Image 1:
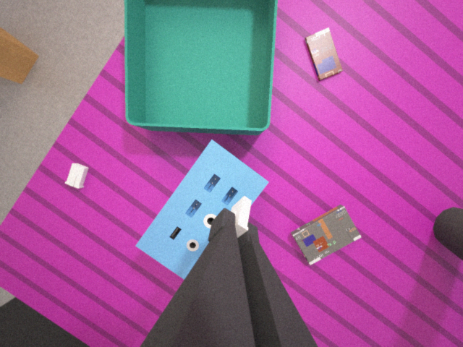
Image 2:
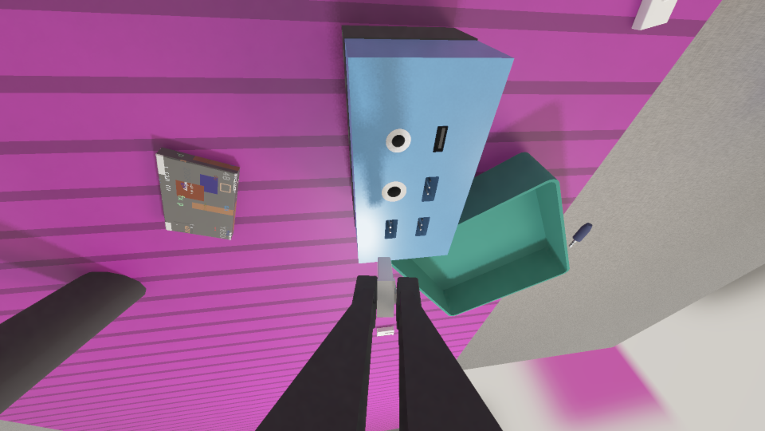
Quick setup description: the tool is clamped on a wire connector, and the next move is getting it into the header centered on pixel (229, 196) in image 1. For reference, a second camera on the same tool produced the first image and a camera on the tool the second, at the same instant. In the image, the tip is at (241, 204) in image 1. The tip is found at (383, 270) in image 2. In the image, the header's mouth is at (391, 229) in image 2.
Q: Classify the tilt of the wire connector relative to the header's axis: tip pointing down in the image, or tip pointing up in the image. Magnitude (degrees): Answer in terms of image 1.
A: 28° up
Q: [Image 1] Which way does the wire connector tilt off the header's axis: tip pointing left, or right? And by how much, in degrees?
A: 12° right
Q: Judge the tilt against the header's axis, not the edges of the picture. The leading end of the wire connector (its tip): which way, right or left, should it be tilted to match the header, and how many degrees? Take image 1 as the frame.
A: Left, 12°
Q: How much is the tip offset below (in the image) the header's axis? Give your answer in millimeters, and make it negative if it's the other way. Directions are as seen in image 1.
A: 0
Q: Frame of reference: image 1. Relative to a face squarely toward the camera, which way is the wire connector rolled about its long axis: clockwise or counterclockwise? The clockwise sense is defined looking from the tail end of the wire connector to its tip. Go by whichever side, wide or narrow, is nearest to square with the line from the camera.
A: clockwise
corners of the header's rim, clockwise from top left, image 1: (231, 186), (238, 191), (227, 205), (220, 201)
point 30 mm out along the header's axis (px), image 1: (228, 205)
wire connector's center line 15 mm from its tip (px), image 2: (384, 285)
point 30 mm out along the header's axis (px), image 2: (401, 273)
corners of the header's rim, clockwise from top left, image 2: (385, 220), (398, 219), (396, 238), (384, 239)
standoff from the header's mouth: 24 mm
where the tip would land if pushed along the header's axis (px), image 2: (377, 236)
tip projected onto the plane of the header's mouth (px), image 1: (240, 196)
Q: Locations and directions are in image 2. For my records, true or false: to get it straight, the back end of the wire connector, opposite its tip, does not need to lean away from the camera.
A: False
